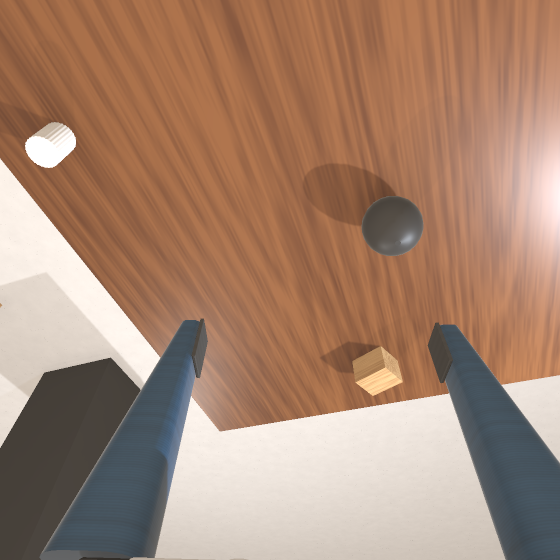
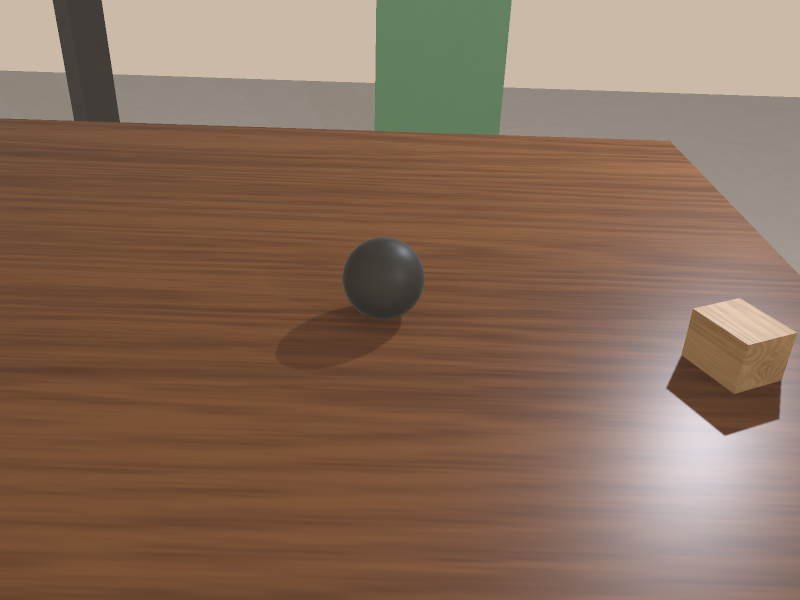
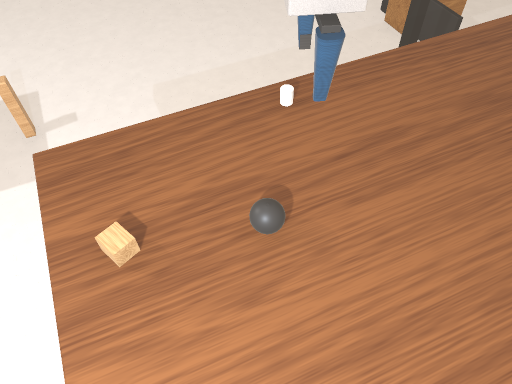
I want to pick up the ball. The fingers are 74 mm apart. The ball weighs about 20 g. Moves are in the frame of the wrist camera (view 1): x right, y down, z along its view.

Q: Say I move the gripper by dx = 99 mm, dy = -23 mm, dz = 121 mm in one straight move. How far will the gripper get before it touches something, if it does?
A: All the way

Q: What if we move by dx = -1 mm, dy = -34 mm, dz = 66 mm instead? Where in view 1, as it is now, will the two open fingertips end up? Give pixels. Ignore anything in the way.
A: [227, 245] and [378, 247]

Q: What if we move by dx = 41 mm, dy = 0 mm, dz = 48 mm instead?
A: [317, 316] and [483, 319]

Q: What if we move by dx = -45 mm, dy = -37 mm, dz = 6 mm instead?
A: [79, 220] and [292, 222]

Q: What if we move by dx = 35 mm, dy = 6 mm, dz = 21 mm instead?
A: [307, 338] and [502, 342]
